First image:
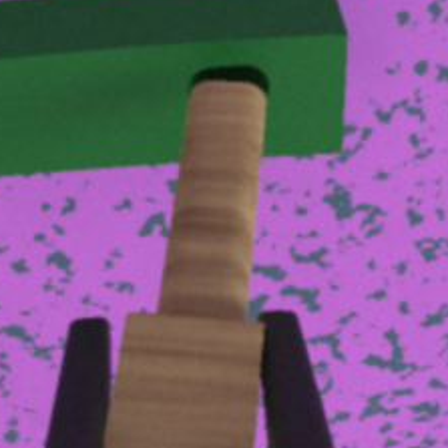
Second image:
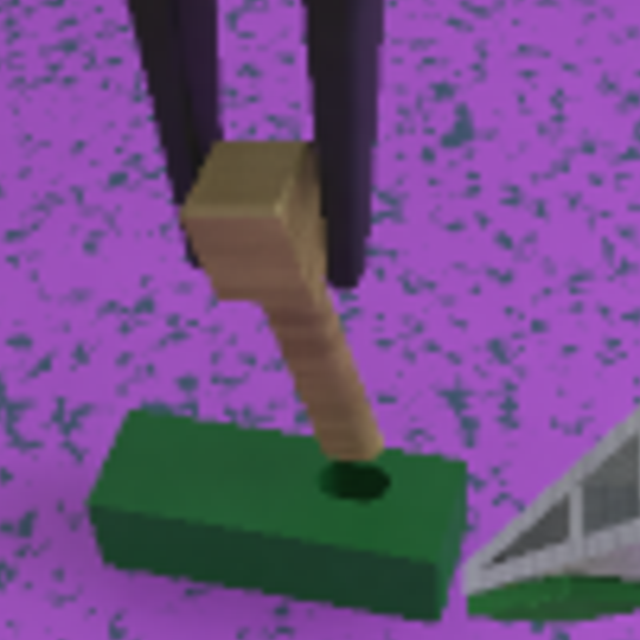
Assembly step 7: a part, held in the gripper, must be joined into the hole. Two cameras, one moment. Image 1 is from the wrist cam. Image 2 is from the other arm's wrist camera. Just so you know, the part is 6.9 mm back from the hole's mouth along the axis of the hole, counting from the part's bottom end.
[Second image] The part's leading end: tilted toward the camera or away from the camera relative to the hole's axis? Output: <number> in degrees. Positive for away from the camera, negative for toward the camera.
2
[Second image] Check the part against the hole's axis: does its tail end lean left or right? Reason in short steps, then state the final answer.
Leading end at (353, 446)
50 mm back along its center line: (286, 278)
If it were straight, that would be at (335, 262)
The difference has a component of 50.1 px left
At about 5.69 px/mm, that's 50.1 / 5.69 = 8.8 mm
Its tail end leans asin(8.8 / 50) = 10° that way, so its leading end points right
Answer: left
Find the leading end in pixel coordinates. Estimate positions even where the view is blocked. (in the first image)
(228, 96)
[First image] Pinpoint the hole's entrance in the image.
(228, 88)
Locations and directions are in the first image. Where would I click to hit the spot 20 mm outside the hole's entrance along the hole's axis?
(237, 159)
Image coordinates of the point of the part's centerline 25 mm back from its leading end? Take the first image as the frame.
(215, 203)
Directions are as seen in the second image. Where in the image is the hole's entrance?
(353, 480)
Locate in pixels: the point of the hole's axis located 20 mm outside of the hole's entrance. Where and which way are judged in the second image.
(346, 414)
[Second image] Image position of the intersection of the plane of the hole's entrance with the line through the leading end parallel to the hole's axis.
(355, 468)
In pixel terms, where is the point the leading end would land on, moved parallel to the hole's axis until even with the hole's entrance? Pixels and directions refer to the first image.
(225, 73)
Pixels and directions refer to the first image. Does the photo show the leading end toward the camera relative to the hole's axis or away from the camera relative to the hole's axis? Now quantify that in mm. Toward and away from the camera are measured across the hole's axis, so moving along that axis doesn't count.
toward, 3.3 mm
